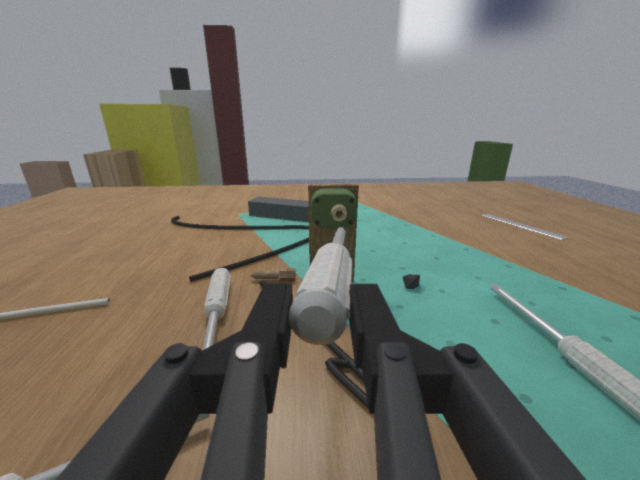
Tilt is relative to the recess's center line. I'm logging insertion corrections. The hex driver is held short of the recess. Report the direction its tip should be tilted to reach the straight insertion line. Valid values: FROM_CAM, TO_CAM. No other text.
TO_CAM
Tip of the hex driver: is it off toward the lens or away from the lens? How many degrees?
Away from the lens, 11.9°
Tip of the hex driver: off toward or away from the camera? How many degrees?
Away, 11.9°
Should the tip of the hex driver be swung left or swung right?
It should be swung left.
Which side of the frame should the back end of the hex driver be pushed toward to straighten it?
Right
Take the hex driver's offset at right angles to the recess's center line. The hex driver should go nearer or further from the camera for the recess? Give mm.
Nearer, 4.5 mm.
